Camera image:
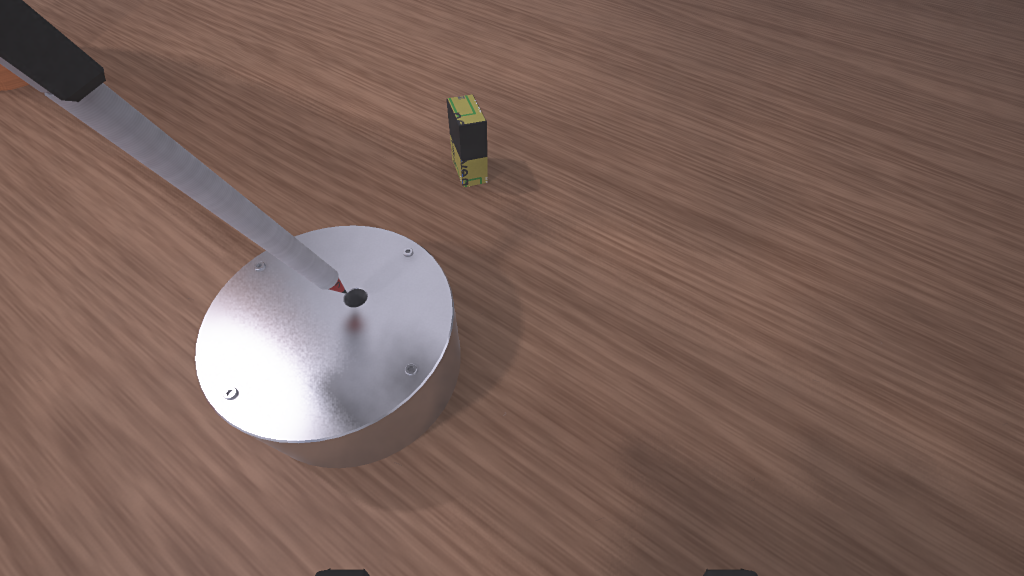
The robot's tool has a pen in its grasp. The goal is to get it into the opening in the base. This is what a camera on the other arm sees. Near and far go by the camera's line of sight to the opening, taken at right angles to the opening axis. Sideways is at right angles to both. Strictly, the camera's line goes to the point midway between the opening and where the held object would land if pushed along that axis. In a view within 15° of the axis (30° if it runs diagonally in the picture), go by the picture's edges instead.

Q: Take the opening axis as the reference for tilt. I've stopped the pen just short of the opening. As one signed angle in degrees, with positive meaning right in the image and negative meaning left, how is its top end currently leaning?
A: -17°
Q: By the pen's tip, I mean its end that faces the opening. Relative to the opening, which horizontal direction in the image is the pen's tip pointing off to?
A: Right
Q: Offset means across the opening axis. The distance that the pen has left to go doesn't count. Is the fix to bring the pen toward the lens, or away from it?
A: Away from the lens, 1.0 mm.
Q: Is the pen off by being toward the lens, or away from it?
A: Toward the lens, 1.0 mm.
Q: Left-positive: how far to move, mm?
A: -2.7 mm
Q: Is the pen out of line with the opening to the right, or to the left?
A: left
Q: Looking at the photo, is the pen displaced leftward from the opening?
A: Yes
